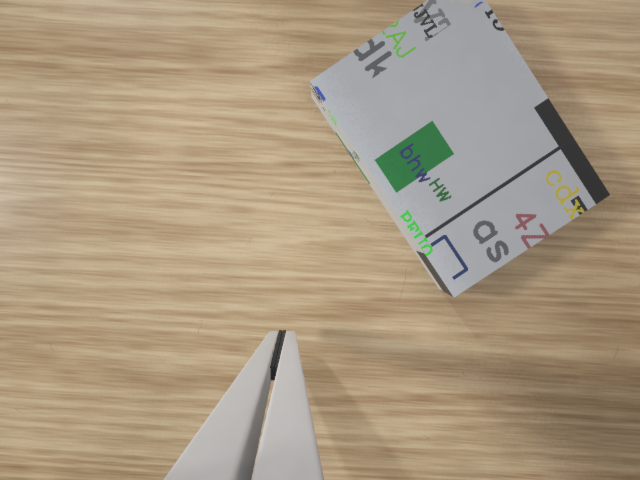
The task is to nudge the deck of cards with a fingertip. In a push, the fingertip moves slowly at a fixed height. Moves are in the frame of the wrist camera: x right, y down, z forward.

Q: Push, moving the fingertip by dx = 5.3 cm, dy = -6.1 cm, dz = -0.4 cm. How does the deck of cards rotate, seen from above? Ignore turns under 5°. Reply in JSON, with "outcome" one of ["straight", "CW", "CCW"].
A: {"outcome": "straight"}

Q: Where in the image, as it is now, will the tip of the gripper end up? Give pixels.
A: [420, 178]
